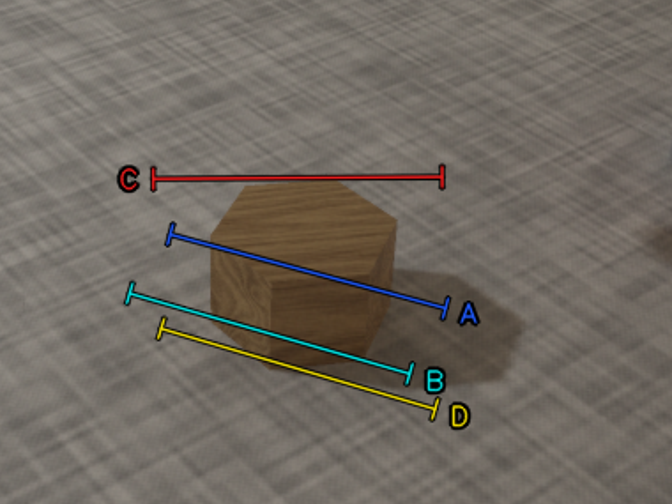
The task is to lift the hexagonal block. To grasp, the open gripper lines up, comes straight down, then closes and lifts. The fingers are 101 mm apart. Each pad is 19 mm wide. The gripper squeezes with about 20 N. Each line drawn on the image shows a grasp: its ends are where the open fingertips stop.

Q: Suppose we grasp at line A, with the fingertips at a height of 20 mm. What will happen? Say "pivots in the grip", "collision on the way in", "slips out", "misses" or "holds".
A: holds
